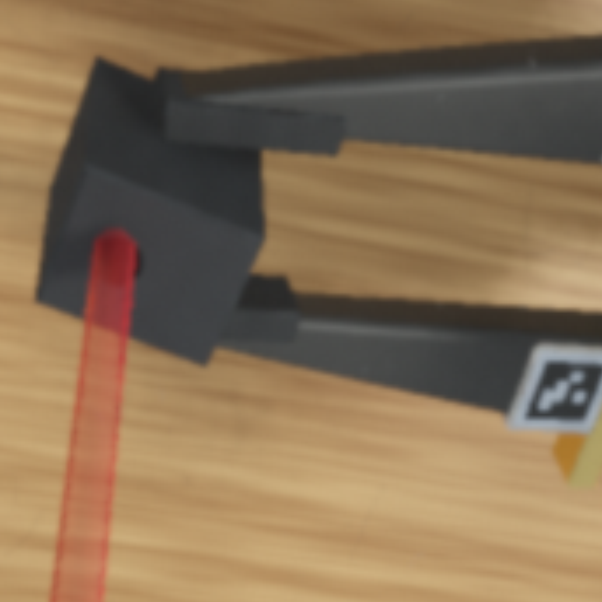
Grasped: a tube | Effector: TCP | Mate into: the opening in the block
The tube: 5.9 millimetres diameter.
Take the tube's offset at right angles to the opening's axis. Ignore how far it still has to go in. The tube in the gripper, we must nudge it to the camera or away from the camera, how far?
Away from the camera, 2 mm.

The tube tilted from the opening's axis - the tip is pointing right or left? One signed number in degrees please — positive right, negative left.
1.0
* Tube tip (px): (115, 248)
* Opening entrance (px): (116, 261)
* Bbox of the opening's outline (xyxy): [91, 236, 142, 286]
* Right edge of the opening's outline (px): (142, 264)
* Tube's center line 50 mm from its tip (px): (93, 442)
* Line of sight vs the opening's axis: 26.8 deg
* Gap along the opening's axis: 1 mm
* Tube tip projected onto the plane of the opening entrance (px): (115, 244)
